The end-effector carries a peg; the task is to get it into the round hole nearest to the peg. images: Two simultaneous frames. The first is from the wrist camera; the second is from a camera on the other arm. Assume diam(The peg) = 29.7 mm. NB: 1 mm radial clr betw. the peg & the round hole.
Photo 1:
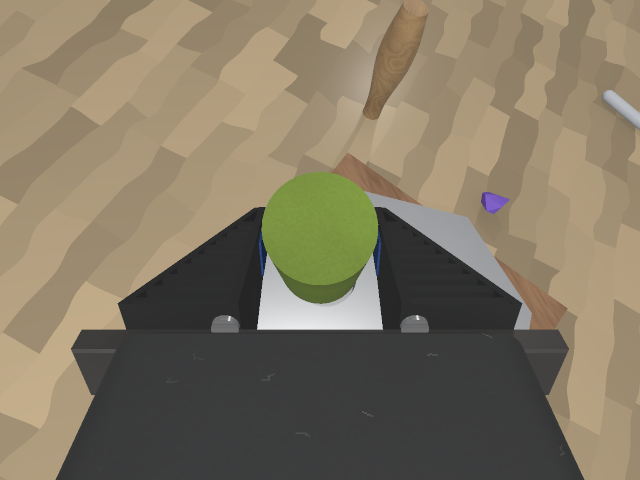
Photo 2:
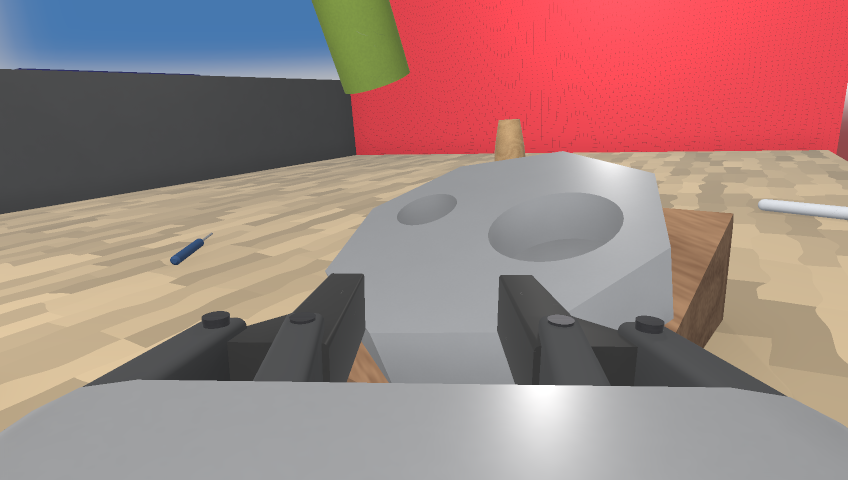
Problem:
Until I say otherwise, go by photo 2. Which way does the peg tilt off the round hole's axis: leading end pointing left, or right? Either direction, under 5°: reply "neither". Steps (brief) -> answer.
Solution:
Leading end at (377, 81)
30 mm back along its center line: (353, 8)
If it were straight, that would be at (353, 8)
The difference has a component of 0.0 px left
At about 2.47 px/mm, that's 0.0 / 2.47 = 0.0 mm
Its tail end leans asin(0.0 / 30) = 0° that way
Answer: neither

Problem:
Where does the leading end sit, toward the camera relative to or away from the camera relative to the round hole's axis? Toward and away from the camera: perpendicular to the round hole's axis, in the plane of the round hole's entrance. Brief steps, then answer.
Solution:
Leading end at (377, 81), round hole at (426, 208)
Gap along the axis ≈ 66.8 mm
Pushed straight in, it lands at (420, 214)
Its miss has a component of 3.6 px toward the camera
Scale that way ≈ 0.84 px/mm
Offset = 3.6 / 0.84 = 4.3 mm
Answer: Toward
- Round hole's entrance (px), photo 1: (325, 275)
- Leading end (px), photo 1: (320, 263)
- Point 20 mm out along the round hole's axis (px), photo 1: (326, 269)
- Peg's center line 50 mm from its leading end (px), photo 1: (320, 233)
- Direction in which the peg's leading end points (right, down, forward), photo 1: [0.00, 0.21, 0.98]
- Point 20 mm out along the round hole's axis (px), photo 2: (415, 173)
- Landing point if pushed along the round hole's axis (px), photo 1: (320, 285)
